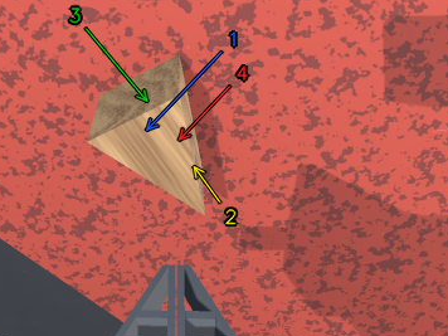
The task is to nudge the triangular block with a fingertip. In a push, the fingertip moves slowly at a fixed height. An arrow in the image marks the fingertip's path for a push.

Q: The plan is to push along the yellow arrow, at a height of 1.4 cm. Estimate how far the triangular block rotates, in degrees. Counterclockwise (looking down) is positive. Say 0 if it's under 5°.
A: 0
